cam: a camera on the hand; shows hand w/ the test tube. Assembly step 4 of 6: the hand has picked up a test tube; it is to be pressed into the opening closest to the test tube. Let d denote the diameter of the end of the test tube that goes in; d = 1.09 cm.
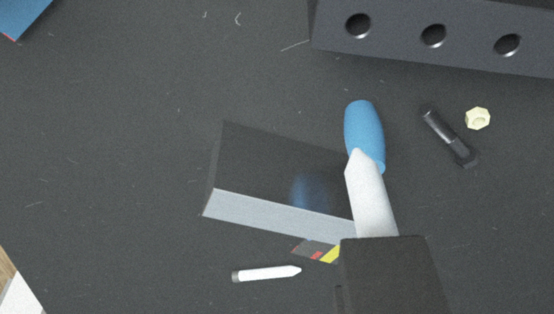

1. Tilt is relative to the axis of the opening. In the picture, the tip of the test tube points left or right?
left
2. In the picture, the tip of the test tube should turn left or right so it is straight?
right
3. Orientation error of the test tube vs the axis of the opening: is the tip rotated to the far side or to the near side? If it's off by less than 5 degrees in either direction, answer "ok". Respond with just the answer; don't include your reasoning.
ok
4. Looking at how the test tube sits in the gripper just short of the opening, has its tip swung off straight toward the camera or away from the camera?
Its tip has swung 4° away from the camera.
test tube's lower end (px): x=356, y=150
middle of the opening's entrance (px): x=358, y=25
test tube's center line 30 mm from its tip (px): x=374, y=223
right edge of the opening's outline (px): x=371, y=22
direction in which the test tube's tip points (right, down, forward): [-0.03, -0.69, 0.73]
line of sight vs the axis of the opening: 32 degrees
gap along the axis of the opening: 77.0 mm
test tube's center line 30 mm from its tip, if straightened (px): x=368, y=228
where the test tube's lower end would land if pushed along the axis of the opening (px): x=338, y=26
